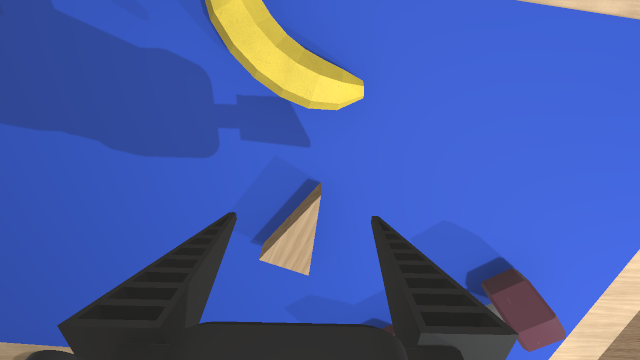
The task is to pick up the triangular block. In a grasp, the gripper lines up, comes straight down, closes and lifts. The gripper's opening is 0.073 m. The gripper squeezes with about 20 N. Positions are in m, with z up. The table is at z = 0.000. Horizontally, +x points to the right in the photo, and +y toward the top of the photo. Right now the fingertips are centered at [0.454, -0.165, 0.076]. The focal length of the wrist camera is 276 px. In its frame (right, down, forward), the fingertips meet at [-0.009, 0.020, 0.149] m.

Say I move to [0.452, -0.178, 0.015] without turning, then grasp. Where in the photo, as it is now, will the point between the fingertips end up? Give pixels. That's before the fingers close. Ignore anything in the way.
[305, 185]

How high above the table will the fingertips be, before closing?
0.015 m

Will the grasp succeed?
No

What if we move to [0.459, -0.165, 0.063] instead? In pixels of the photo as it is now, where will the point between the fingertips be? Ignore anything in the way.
[314, 204]

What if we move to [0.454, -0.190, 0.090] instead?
[304, 270]

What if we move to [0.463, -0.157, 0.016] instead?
[320, 161]

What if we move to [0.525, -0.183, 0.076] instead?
[430, 243]

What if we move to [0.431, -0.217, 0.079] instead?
[269, 290]

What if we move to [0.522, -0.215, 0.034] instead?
[398, 239]
